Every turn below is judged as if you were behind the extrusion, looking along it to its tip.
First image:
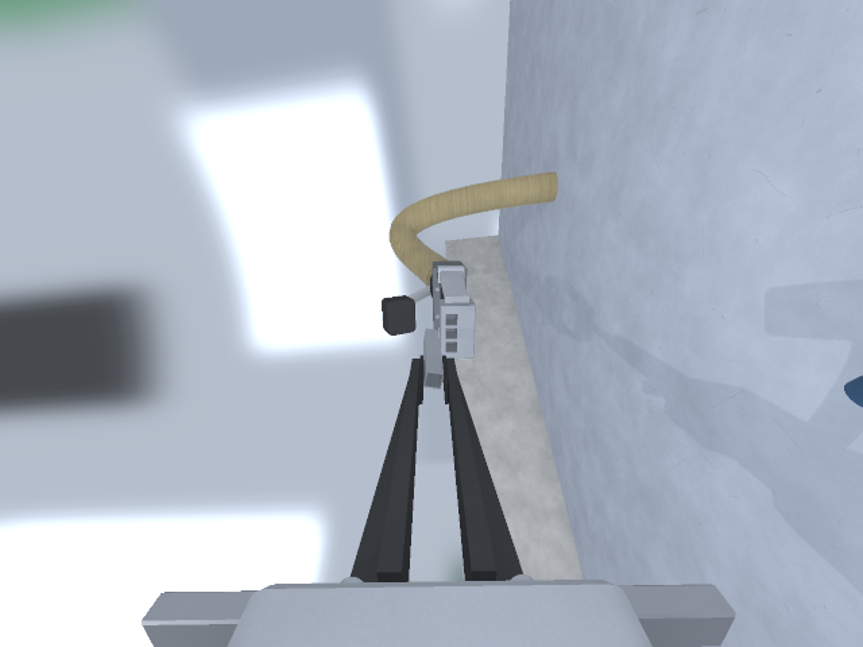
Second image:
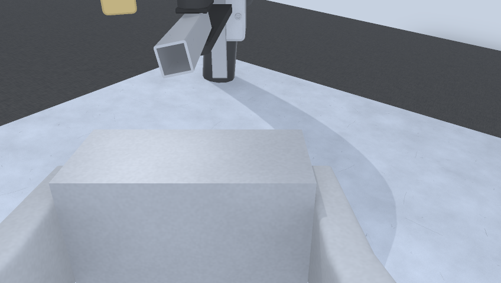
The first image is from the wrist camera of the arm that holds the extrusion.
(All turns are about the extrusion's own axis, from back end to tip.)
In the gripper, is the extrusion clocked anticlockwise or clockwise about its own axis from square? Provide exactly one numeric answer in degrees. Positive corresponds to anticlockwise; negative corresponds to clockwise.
-11

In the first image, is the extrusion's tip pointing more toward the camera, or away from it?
Away
